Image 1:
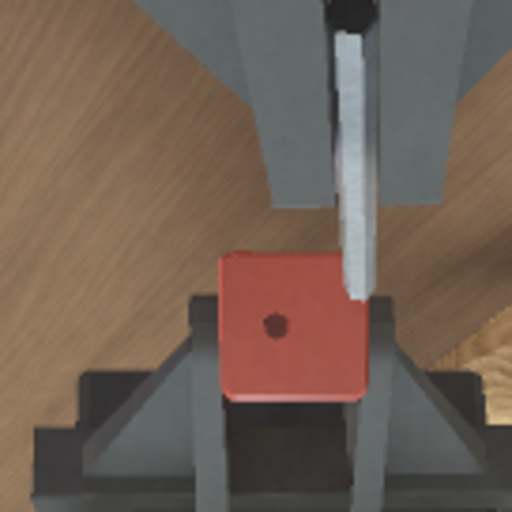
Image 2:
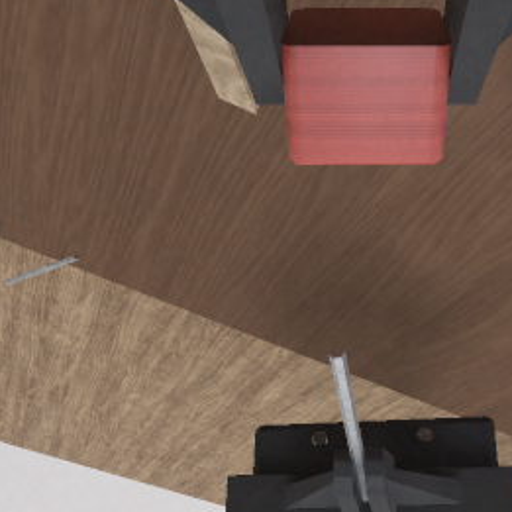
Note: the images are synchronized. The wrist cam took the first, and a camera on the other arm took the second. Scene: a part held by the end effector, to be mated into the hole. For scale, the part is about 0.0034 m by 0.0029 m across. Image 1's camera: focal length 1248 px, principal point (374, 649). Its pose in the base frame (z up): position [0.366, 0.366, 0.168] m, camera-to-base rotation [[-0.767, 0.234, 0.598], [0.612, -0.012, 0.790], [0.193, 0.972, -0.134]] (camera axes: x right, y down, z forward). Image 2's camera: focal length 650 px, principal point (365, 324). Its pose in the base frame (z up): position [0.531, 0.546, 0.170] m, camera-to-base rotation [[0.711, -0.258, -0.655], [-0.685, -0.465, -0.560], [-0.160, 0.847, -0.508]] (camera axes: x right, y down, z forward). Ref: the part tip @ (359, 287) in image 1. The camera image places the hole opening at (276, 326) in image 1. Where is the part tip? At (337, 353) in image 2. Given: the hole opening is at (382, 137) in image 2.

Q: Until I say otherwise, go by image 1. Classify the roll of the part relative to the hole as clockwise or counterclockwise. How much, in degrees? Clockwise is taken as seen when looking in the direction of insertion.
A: Can't tell exactly from this view: probably between 4 deg clockwise and 33 deg counterclockwise. I'd look again from closer, or from another side.

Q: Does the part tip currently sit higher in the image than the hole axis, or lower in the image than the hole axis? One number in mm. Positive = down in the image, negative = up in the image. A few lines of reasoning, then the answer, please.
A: Leading end at (359, 287), hole at (276, 326)
Gap along the axis ≈ 45.4 mm
Pushed straight in, it lands at (333, 307)
Its miss has a component of 19.3 px up in the image
Scale that way ≈ 7.1 px/mm
Offset = 19.3 / 7.1 = 2.7 mm
Final answer: -2.7

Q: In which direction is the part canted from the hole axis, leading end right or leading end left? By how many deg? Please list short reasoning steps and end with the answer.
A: Leading end at (359, 287)
50 mm back along its center line: (354, 99)
If it were straight, that would be at (418, 242)
The difference has a component of 62.8 px left
At about 13.82 px/mm, that's 62.8 / 13.82 = 4.5 mm
Its back end leans asin(4.5 / 50) = 5° that way, so its leading end points right
Final answer: Right, 5 deg

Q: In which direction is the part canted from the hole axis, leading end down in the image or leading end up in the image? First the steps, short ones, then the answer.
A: Leading end at (359, 287)
50 mm back along its center line: (354, 99)
If it were straight, that would be at (418, 242)
The difference has a component of 144.7 px up in the image
At about 14.82 px/mm, that's 144.7 / 14.82 = 9.8 mm
Its back end leans asin(9.8 / 50) = 11° that way, so its leading end points down in the image
Final answer: Down
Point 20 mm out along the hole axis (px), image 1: (279, 321)
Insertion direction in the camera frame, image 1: [-0.10, -0.22, 0.97]
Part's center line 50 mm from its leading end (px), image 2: (361, 473)
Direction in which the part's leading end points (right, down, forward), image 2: [-0.09, -0.65, -0.75]
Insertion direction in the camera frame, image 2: [0.00, -0.79, -0.61]
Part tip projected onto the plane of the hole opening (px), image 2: (329, 130)

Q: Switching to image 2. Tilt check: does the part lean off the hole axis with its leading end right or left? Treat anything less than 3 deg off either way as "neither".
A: Left

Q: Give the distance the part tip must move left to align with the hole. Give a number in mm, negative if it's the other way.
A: -8.3

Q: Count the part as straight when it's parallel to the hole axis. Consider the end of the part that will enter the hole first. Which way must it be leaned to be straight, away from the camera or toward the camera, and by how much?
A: Away from the camera, 11°

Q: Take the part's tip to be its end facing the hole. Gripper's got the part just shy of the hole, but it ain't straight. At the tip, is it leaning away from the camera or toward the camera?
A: Toward
